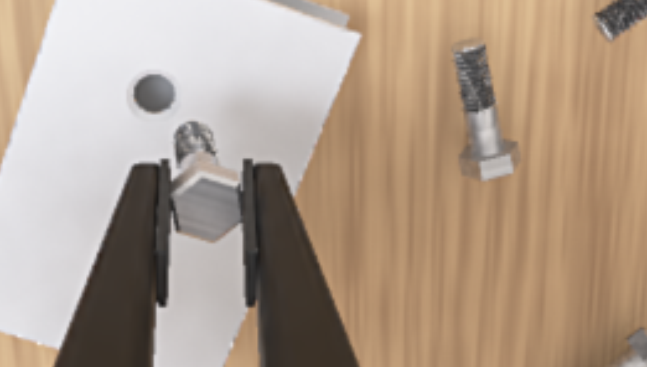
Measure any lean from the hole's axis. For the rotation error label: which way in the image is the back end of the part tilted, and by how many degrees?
Right, 3°
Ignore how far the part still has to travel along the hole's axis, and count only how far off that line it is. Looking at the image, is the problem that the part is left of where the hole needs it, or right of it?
It's right of it.
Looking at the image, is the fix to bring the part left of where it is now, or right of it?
The fix is to bring it left.
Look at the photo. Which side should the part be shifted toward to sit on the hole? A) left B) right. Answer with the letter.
A
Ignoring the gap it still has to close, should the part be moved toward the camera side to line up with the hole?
Yes
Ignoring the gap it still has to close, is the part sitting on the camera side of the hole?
No
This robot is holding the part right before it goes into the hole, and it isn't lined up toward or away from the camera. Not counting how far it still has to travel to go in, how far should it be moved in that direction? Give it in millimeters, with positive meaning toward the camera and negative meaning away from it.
+0.7 mm
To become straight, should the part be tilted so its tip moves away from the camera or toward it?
It should be tilted so its tip moves away from the camera.
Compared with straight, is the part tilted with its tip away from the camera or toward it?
It's tilted with its tip toward the camera.
